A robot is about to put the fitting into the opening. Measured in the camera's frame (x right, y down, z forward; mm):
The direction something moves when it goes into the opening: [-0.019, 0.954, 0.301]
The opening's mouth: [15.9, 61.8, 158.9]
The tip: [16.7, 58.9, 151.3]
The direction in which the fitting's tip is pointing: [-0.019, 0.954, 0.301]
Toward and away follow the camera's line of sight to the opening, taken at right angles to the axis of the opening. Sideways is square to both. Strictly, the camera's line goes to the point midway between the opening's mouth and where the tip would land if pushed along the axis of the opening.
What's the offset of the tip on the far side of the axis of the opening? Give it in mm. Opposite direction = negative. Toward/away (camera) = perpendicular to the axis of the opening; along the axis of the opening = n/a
-6.2
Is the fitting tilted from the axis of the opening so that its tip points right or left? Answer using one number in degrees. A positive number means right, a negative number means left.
0
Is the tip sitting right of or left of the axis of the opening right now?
right
